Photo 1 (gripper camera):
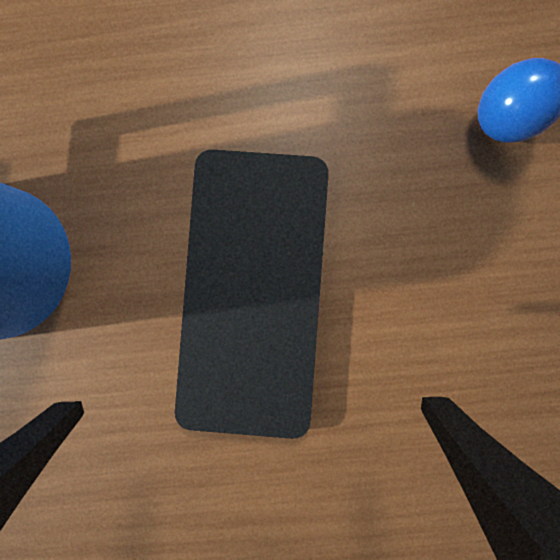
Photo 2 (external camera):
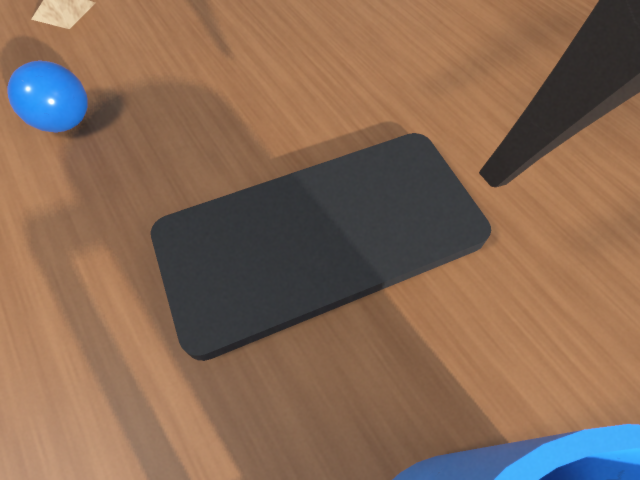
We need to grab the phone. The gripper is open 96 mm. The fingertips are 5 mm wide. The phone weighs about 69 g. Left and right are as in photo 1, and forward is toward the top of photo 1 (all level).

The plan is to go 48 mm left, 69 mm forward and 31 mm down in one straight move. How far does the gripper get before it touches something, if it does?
About 79 mm
